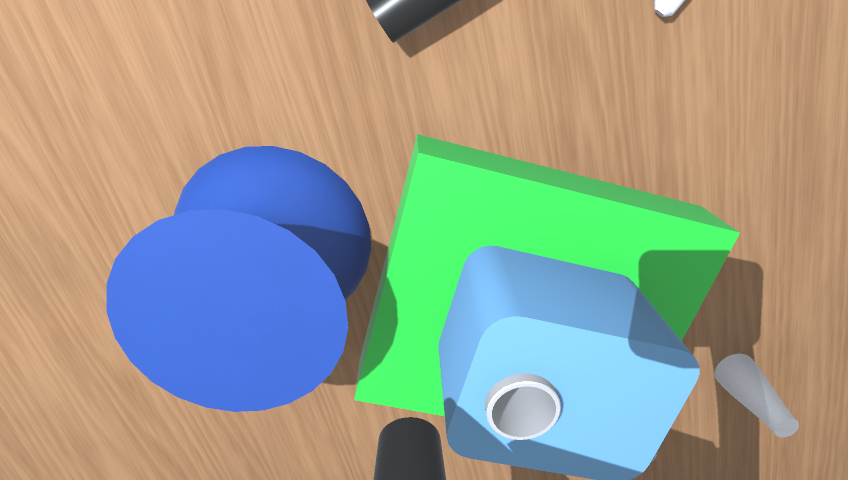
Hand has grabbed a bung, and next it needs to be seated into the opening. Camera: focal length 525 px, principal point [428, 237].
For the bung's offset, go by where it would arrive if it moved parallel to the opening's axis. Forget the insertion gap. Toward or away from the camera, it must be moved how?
Away from the camera

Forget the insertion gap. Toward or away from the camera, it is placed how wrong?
Too much toward the camera

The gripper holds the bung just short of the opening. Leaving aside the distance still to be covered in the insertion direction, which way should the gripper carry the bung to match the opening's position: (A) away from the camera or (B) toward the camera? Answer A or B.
A

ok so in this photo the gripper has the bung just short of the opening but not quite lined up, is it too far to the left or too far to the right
too far to the left

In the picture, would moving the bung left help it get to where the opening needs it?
No

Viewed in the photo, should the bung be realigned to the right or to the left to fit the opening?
Right
